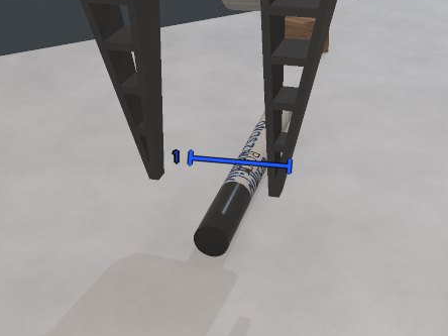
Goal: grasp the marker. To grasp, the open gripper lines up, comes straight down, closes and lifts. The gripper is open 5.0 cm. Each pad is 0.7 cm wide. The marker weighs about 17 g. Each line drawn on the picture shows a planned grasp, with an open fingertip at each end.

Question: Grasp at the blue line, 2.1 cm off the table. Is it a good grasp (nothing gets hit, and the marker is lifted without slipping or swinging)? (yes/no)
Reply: no
